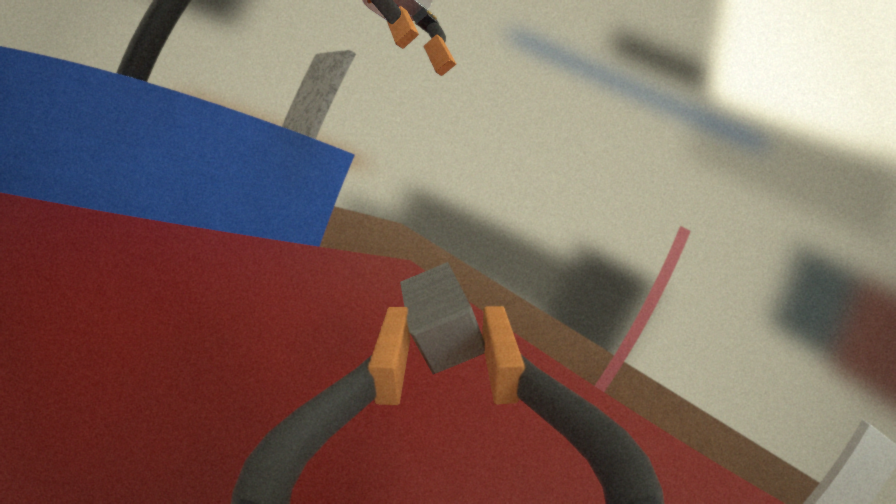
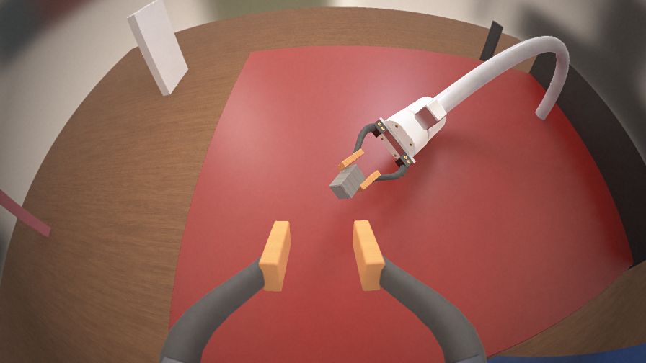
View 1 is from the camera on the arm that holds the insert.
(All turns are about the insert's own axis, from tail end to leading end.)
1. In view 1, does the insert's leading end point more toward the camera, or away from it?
away

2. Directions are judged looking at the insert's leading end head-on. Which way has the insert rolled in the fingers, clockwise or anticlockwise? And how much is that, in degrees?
clockwise, 19°

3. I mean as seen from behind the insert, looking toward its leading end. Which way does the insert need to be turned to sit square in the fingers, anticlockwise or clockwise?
clockwise

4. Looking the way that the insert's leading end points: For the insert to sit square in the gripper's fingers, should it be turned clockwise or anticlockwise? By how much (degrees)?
clockwise, 19°
